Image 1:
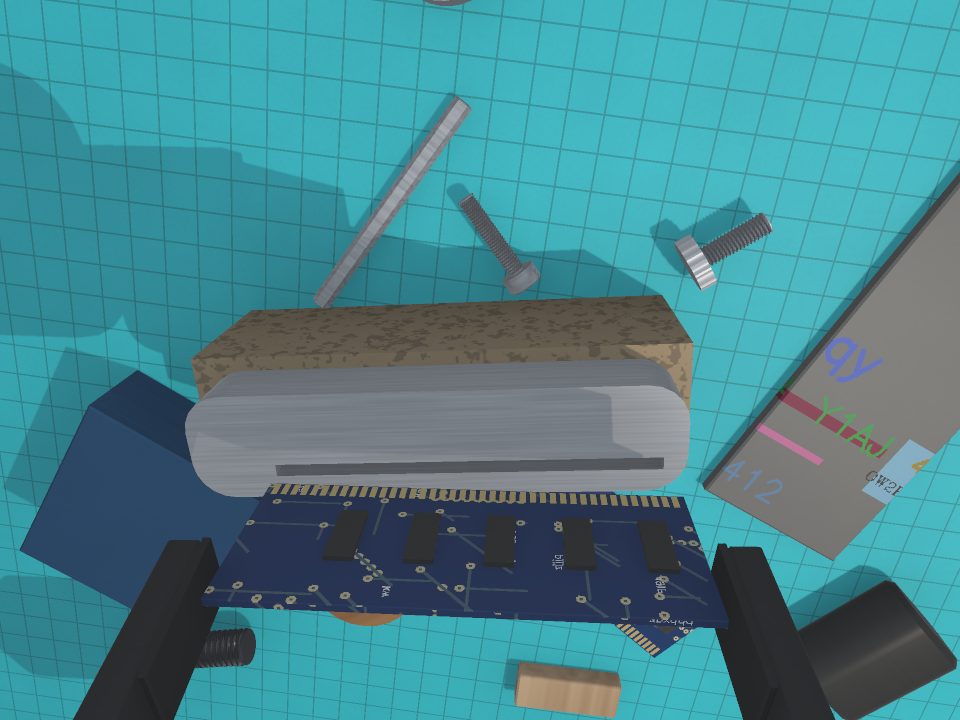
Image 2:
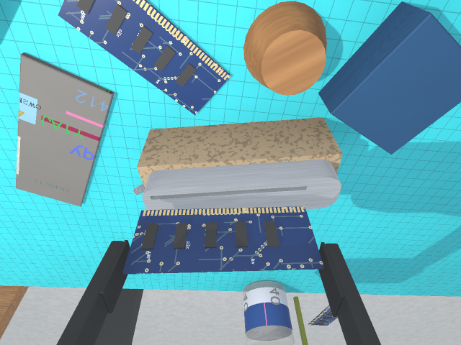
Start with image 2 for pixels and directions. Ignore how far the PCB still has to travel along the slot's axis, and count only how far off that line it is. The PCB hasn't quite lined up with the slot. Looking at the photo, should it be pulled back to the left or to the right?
It should be pulled back to the right.

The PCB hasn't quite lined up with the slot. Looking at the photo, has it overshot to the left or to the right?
It has overshot to the left.

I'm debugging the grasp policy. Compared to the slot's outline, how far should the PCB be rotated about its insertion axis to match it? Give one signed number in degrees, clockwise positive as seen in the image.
-3°

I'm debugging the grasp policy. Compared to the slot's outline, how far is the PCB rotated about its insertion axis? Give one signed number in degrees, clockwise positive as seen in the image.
3°

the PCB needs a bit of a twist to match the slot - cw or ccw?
ccw
